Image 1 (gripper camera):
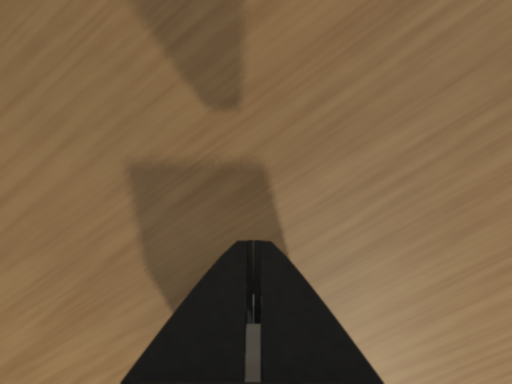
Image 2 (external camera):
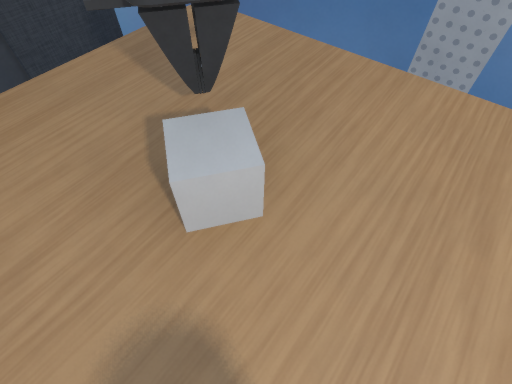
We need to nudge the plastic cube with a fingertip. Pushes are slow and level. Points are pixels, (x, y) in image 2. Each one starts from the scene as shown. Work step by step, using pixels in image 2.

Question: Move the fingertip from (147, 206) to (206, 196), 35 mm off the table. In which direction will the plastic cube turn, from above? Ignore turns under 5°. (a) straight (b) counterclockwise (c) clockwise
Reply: Center of mass: (215, 170)
Looking along the push, its line passes 26 mm right of the center of mass.
Pushing on the right turns it counterclockwise.
Answer: b

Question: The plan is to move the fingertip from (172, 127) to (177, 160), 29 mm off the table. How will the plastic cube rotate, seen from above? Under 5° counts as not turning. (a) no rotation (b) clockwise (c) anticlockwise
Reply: Center of mass: (215, 170)
Looking along the push, its line passes 23 mm right of the center of mass.
Pushing on the right turns it counterclockwise.
Answer: c
